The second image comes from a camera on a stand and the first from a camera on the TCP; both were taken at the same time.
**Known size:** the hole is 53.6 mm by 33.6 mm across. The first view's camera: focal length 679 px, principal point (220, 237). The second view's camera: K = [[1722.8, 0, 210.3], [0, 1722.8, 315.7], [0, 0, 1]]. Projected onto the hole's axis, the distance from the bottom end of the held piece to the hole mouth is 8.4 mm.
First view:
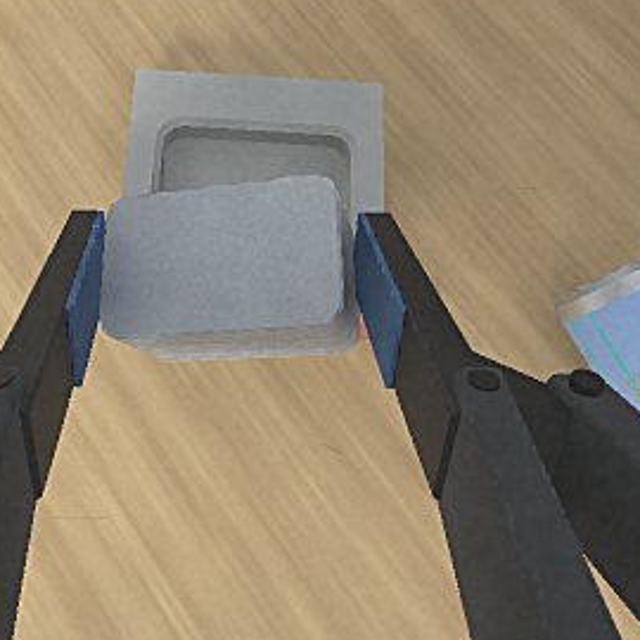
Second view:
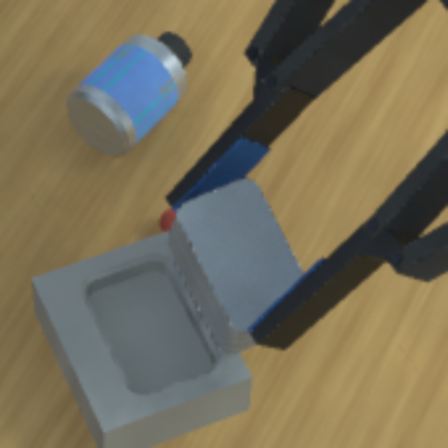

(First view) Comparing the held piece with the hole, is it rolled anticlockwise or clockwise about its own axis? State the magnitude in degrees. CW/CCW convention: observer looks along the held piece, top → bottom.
Anticlockwise, 3°

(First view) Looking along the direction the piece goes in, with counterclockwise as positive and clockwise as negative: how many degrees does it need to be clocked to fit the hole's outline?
-3°

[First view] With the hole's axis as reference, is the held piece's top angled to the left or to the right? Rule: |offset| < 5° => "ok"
Left

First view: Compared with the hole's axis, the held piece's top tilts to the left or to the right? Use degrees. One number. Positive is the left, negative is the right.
18

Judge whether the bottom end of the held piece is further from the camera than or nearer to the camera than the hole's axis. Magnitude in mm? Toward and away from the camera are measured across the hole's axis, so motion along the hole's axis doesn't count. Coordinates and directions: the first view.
Nearer, 33.3 mm

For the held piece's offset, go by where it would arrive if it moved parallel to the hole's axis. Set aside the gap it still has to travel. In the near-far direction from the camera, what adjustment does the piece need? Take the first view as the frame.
Move it farther from the camera.

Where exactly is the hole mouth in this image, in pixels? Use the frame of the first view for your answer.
(255, 181)

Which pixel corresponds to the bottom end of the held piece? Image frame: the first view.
(252, 293)

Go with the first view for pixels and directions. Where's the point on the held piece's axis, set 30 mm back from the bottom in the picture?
(216, 257)

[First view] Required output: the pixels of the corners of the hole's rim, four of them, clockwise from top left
(164, 121), (352, 133), (351, 245), (153, 233)

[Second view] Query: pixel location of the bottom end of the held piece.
(232, 279)

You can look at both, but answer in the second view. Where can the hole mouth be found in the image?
(149, 322)

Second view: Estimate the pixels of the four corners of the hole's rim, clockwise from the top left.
(80, 282), (162, 253), (220, 363), (135, 395)

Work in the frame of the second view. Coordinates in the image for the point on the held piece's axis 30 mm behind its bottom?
(244, 255)

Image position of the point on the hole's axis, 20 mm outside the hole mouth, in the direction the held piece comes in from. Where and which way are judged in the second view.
(149, 292)

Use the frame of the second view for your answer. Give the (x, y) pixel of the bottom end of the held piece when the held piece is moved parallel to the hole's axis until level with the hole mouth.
(231, 292)

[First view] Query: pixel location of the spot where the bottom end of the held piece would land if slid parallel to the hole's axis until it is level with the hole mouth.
(250, 300)

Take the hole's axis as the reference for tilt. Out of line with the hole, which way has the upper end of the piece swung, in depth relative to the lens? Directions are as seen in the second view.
Toward the lens

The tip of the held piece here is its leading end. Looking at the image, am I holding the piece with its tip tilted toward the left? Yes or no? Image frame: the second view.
Yes

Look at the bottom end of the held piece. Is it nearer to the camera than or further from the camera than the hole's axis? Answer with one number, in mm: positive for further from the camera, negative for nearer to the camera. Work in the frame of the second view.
14.6
